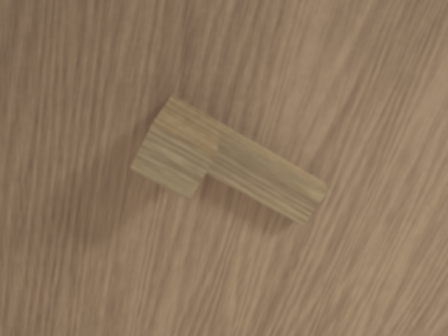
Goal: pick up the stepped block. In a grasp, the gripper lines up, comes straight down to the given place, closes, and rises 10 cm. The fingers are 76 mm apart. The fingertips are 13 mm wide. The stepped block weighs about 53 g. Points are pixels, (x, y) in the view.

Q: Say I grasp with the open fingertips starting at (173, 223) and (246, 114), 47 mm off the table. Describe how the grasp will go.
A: It's held firmly, and lifts cleanly.
